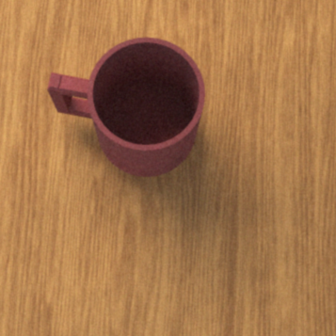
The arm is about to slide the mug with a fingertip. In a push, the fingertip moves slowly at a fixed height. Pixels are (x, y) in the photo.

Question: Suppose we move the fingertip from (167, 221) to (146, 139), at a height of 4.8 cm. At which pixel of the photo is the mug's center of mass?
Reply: (137, 112)

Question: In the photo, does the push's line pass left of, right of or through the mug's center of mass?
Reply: Through it

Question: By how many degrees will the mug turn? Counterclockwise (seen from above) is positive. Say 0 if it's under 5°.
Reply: 0
